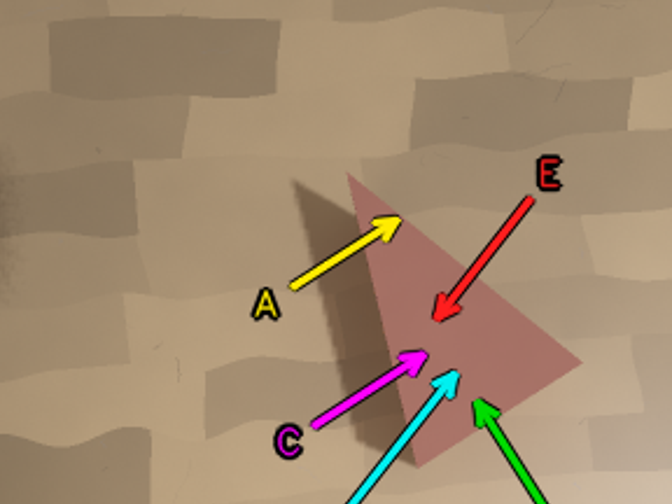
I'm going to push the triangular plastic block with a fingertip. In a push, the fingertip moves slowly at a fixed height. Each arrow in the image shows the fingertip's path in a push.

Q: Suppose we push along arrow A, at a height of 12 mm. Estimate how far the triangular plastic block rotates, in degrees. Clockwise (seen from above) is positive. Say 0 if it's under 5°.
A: 31
